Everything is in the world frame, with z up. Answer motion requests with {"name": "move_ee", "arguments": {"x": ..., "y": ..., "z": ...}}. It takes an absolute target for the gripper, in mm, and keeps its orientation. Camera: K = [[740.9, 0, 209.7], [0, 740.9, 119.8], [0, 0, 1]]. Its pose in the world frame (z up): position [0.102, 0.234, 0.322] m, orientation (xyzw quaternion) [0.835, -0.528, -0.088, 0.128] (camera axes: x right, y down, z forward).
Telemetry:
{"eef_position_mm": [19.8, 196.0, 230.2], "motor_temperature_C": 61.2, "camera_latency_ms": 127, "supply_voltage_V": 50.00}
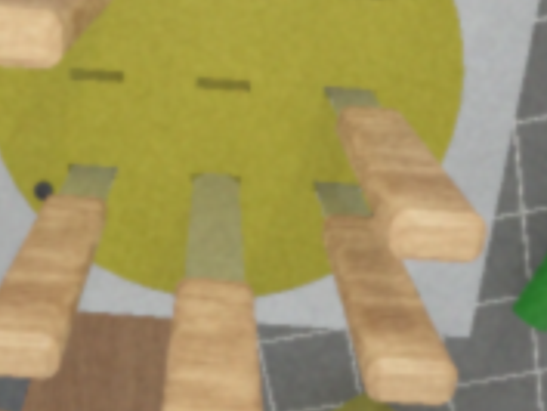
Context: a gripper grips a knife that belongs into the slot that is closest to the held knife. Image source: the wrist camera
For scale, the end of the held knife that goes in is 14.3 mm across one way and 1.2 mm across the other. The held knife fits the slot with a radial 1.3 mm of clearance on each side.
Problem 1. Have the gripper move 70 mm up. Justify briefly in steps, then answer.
Now at [19.8, 196.0, 230.2]
Move by [0.0, 0.0, 70.0]
x: 19.8 + 0.0 = 19.8
y: 196.0 + 0.0 = 196.0
z: 230.2 + 70.0 = 300.2
=> {"name": "move_ee", "arguments": {"x": 19.8, "y": 196.0, "z": 300.2}}

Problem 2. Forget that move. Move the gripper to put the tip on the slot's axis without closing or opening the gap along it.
{"name": "move_ee", "arguments": {"x": 18.1, "y": 195.4, "z": 230.2}}
